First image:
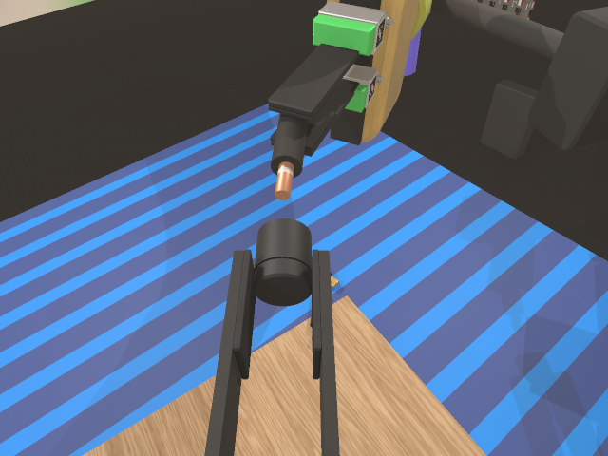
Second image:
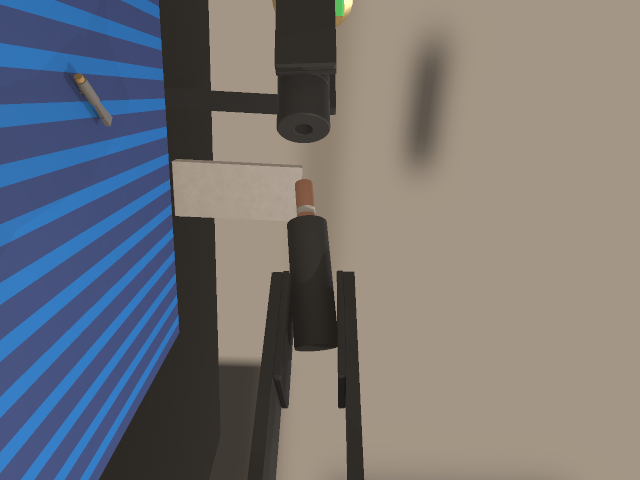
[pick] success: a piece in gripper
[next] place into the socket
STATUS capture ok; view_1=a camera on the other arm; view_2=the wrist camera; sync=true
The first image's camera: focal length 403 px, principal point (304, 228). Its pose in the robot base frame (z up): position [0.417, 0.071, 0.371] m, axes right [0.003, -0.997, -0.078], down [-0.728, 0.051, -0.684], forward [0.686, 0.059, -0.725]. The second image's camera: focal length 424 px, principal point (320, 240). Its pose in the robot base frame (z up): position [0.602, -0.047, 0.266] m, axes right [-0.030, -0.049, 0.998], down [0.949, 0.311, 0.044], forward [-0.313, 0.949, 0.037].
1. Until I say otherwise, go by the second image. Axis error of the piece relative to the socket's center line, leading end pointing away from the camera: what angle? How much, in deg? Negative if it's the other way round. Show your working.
If it were straight, the piece would be seen about 64° from end-on
It's seen about 60° from end-on
Its rear end leans 64 - 60 = 4° nearer to the camera, so its leading end points further from the camera
So: 4

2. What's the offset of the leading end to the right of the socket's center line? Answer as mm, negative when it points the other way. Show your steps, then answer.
Leading end at (303, 183), socket at (303, 129)
Gap along the axis ≈ 20.8 mm
Pushed straight in, it lands at (303, 132)
Its miss has a component of 0.3 px to the right
Scale that way ≈ 2.74 px/mm
Offset = 0.3 / 2.74 = 0.1 mm
So: 0.1

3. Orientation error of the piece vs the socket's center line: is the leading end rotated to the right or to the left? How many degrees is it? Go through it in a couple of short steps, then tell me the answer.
Leading end at (303, 183)
50 mm back along its center line: (314, 324)
If it were straight, that would be at (303, 327)
The difference has a component of 11.2 px to the right
At about 3.22 px/mm, that's 11.2 / 3.22 = 3.5 mm
Its rear end leans asin(3.5 / 50) = 4° that way, so its leading end points to the left
So: Left, 4°

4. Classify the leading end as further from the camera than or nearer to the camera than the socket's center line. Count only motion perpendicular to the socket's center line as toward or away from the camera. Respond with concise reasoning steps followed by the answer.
The second image: leading end at (303, 183), socket at (303, 129)
The first image: leading end at (282, 195), socket at (284, 235)
Let g be the gap along the axis, d the offset away from the second image's camera, and s the offset to the right in the second image
s ≈ 0.1 mm
In the second image it looks 18.3 mm out along the axis: 0.84 g + 0.54 d = 18.3
In the first image it looks -1.6 mm across the axis (right is positive): -0.99 d - 0.13 s = -1.6
Solving: g = 20.8 mm, d = 1.6 mm
So: Further
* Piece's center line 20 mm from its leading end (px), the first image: (287, 160)
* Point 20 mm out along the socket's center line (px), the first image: (286, 196)
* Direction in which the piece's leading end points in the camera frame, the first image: [-0.08, 0.80, -0.59]
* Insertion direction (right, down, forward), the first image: [0.00, 0.76, -0.66]
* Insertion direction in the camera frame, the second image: [-0.01, -0.95, 0.31]
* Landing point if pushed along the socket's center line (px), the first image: (280, 235)

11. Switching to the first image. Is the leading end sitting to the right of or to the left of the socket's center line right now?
Left

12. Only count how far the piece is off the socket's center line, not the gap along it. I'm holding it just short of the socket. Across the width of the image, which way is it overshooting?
To the left.
